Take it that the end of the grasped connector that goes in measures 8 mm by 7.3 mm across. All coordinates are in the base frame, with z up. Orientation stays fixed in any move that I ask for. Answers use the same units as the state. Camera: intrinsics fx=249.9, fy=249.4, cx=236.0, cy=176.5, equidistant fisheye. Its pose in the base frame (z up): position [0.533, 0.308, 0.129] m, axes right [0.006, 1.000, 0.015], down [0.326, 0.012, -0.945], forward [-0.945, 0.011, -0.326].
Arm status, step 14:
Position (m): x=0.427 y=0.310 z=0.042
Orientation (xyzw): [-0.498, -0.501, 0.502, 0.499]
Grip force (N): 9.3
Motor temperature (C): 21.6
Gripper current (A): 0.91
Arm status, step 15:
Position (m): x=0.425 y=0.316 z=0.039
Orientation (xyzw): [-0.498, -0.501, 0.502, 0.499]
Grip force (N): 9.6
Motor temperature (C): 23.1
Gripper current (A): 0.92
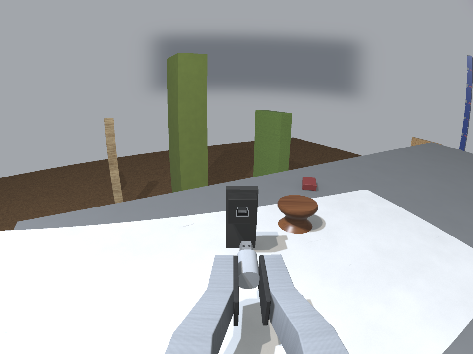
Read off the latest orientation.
[-0.498, -0.501, 0.502, 0.499]
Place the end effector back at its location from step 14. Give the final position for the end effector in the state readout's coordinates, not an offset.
x=0.427 y=0.310 z=0.042
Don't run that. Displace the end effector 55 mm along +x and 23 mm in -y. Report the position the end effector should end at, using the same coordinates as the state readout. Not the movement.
x=0.480 y=0.293 z=0.039
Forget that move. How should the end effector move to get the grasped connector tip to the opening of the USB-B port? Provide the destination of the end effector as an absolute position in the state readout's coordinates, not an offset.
x=0.388 y=0.315 z=0.045
